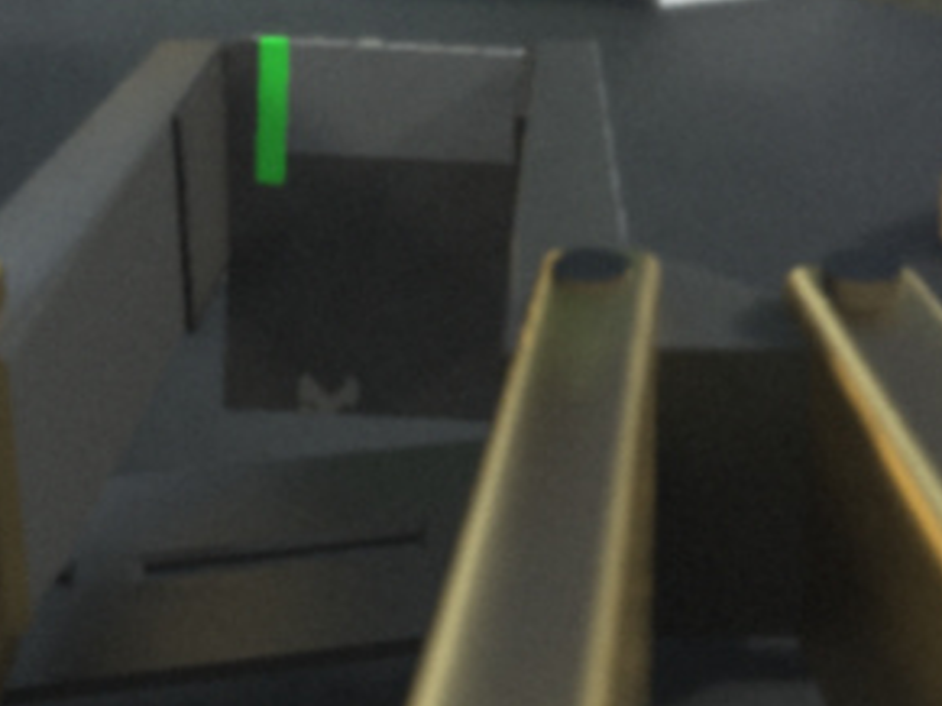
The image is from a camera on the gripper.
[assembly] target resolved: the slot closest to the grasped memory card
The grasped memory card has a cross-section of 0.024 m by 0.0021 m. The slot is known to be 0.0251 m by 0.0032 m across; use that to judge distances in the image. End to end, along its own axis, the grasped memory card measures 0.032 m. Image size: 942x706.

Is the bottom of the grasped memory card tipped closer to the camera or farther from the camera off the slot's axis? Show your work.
If it were straight, the grasped memory card would be seen about 62° from end-on
It's seen about 69° from end-on
Its tail end leans 69 - 62 = 7° farther from the camera, so its bottom points closer to the camera
So: Closer
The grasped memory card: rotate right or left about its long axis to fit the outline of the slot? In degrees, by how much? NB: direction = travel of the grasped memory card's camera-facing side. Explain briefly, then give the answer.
Across its bottom, its midline runs from (225, 404) to (505, 418)
Matched to the slot, that would run from (222, 415) to (503, 408)
So it's rolled about 11° left
So: Right, 11°
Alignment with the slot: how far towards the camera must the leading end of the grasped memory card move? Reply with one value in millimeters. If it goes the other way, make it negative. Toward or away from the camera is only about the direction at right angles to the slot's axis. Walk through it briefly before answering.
Bottom at (365, 411), slot at (282, 551)
Gap along the axis ≈ 17.2 mm
Pushed straight in, it lands at (372, 590)
Its miss has a component of 48.7 px closer to the camera
Scale that way ≈ 6.38 px/mm
Offset = 48.7 / 6.38 = 7.6 mm
So: -7.6
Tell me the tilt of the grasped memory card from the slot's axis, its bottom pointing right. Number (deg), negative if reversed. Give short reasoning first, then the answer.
Bottom at (365, 411)
30 mm back along its center line: (379, 66)
If it were straight, that would be at (352, 76)
The difference has a component of 28.7 px right
At about 12.18 px/mm, that's 28.7 / 12.18 = 2.4 mm
Its tail end leans asin(2.4 / 30) = 5° that way, so its bottom points left
So: -5
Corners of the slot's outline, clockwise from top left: (142, 557), (418, 526), (421, 545), (140, 577)
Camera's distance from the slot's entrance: 16.6 cm
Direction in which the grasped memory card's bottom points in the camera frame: [-0.05, 0.99, 0.10]
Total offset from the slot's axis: 10.9 mm
